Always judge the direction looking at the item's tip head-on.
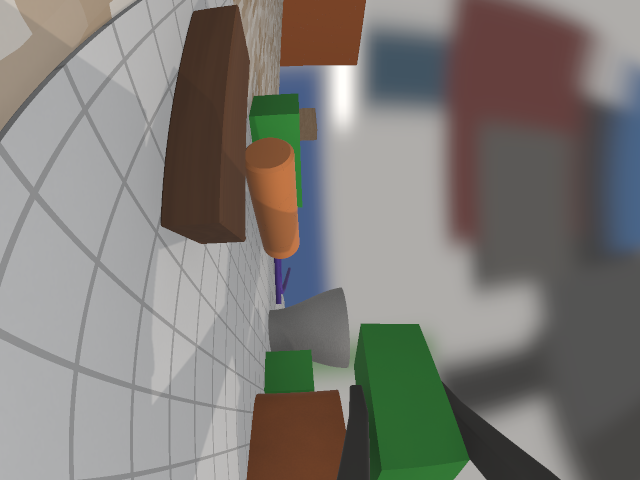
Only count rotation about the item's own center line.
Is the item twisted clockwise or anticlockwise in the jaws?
Anticlockwise
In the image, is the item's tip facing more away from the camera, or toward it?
Away
